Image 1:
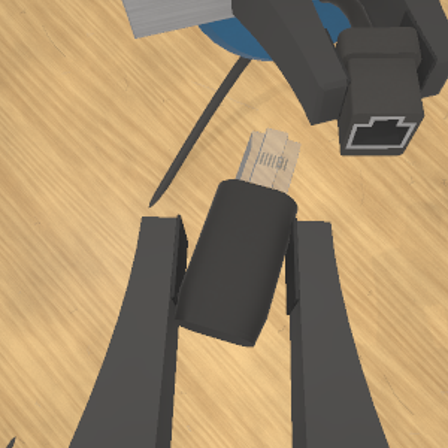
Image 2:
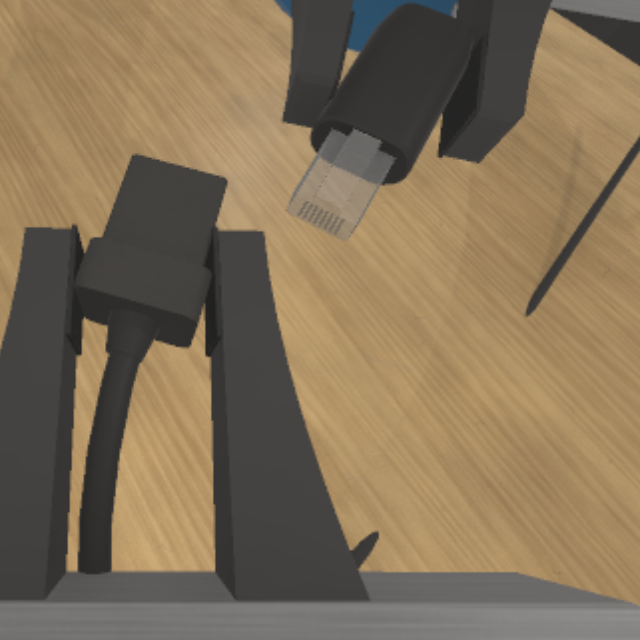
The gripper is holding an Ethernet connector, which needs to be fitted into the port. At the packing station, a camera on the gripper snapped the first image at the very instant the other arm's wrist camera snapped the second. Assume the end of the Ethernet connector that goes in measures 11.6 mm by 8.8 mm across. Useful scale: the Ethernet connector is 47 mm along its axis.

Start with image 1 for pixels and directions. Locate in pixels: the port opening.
(379, 136)

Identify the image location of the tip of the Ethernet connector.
(275, 145)

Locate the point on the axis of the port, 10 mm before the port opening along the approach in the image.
(384, 172)

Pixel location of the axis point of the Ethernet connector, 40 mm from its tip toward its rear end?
(224, 302)

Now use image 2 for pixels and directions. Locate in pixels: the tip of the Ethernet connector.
(320, 218)

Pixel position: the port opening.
(176, 190)

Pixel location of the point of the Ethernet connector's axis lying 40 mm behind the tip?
(413, 58)

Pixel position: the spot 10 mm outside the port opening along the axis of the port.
(191, 143)

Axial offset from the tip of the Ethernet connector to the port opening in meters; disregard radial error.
0.0022 m

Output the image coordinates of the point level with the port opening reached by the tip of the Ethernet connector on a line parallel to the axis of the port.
(317, 229)

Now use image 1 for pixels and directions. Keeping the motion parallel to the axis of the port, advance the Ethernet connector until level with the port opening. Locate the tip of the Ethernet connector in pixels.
(275, 137)

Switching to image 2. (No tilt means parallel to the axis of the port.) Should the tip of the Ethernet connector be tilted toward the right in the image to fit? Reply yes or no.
yes

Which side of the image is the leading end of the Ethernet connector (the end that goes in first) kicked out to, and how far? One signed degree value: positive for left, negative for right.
16°

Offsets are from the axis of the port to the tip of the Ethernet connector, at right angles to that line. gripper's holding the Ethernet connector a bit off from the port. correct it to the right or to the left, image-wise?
to the left

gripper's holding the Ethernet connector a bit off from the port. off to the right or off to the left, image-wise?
to the right

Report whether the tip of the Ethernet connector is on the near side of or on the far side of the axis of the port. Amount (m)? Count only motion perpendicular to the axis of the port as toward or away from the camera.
Far side, 0.0016 m

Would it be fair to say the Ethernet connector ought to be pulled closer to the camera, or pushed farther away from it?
pulled

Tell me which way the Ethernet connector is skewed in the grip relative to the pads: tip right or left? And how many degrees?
Left, 16°

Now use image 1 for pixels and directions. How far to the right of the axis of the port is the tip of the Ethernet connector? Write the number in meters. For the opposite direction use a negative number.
-0.0241
